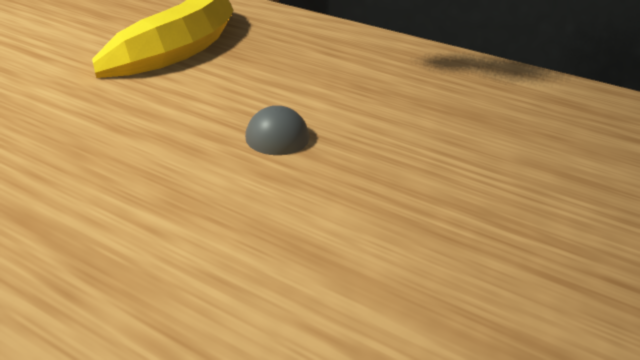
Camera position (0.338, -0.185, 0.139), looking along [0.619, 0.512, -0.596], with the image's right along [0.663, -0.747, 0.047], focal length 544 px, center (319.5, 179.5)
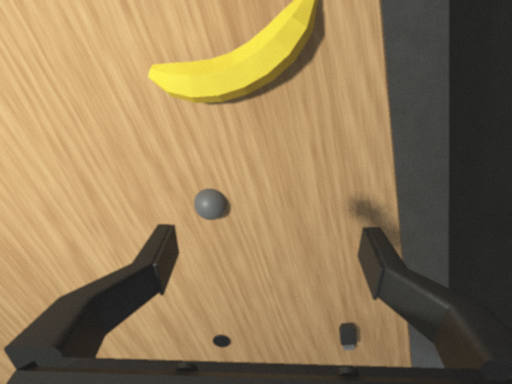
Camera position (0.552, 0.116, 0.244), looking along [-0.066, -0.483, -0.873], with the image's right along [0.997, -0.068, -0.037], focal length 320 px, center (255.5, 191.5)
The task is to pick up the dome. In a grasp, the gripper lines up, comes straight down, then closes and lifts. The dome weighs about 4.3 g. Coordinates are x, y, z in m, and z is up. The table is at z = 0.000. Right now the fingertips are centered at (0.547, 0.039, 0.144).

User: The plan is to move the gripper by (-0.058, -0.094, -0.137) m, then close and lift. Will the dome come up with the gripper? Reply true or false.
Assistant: false

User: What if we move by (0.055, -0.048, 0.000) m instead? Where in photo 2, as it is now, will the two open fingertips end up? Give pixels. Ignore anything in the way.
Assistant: (316, 319) and (476, 322)

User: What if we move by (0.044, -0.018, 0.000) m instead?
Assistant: (289, 269) and (465, 273)
